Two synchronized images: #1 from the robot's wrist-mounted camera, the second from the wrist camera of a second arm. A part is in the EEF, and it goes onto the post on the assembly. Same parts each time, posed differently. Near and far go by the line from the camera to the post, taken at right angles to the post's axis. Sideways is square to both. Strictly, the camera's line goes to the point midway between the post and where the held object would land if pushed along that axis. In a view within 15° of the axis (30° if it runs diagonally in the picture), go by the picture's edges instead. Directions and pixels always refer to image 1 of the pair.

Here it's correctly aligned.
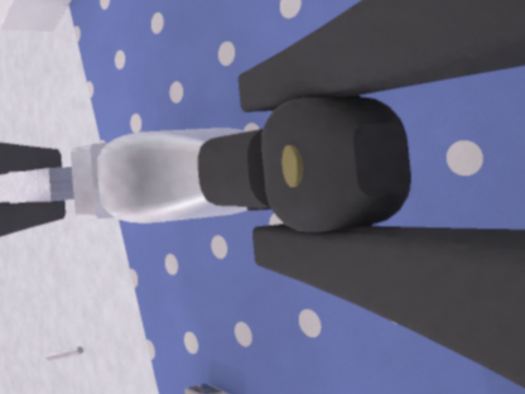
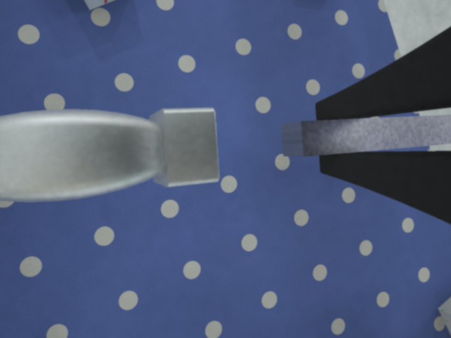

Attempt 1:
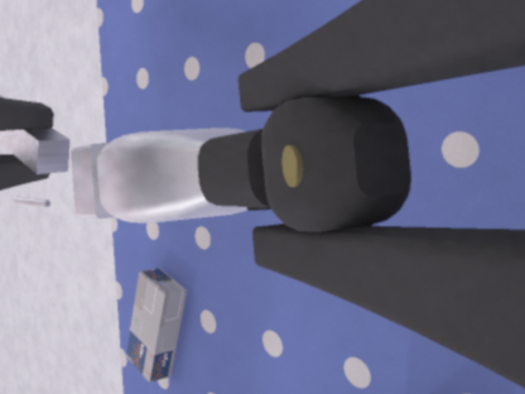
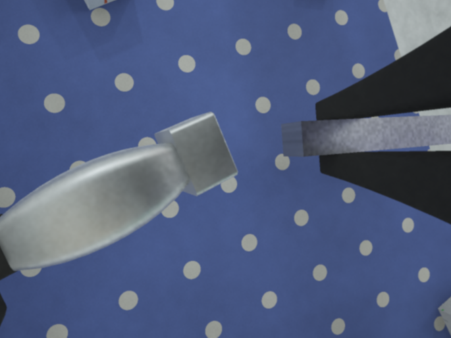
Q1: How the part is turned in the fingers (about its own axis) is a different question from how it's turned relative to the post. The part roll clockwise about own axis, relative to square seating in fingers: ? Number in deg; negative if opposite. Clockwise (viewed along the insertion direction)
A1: 0.0
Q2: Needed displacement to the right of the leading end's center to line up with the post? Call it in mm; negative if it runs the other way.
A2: -4
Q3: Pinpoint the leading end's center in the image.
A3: (103, 180)
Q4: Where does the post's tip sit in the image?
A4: (53, 156)

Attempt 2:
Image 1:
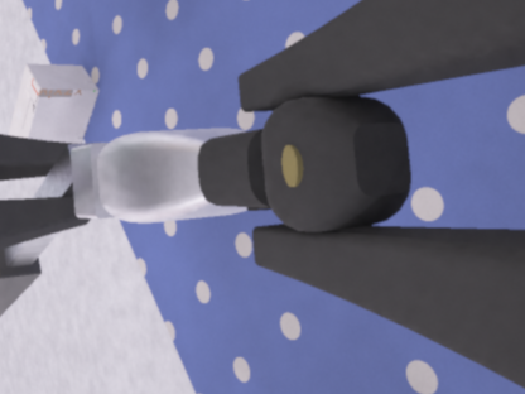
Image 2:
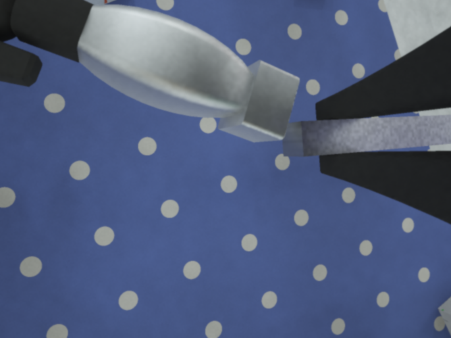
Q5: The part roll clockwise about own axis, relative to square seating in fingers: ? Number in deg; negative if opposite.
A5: 0.0
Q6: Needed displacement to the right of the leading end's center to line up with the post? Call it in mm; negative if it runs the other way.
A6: -5
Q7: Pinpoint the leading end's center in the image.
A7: (103, 180)
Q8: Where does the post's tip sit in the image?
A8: (88, 159)

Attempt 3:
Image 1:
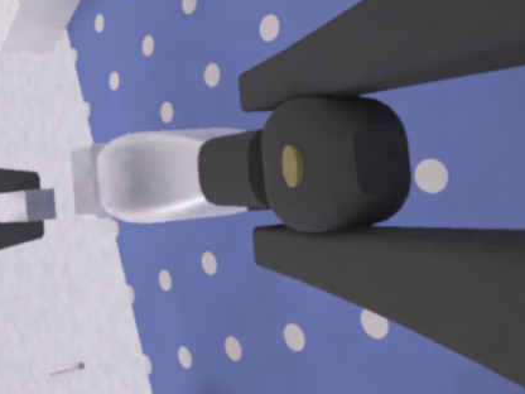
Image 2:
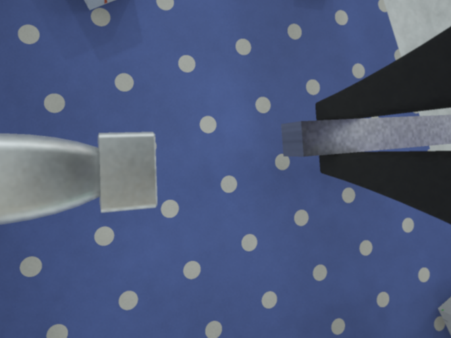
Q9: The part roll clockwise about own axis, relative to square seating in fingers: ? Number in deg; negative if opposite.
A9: 0.0
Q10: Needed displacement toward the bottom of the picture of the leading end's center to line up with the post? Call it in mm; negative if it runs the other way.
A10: 4
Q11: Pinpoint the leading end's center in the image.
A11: (103, 180)
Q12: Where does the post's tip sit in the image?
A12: (40, 204)

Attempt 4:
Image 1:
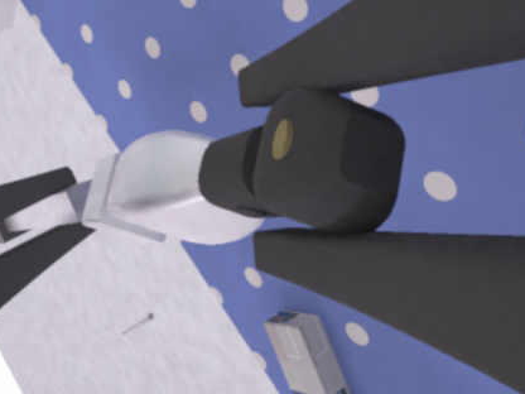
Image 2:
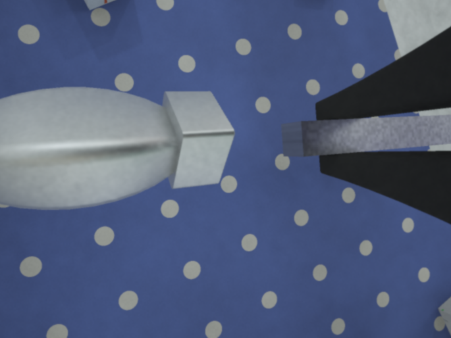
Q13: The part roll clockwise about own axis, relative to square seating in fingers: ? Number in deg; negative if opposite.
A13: 22.0
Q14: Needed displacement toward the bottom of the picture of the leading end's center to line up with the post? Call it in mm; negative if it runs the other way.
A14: -2
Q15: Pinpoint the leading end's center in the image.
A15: (119, 201)
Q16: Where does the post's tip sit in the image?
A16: (86, 199)

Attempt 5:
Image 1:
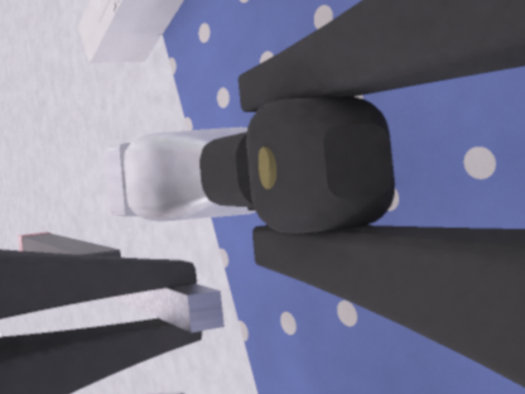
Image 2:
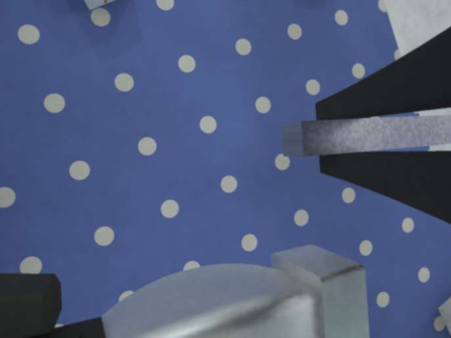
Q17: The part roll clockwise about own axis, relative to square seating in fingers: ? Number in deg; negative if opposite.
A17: 0.0
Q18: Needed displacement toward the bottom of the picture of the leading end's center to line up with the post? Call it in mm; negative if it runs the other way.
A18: 23
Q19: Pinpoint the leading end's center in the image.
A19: (139, 179)
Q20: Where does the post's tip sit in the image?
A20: (206, 311)
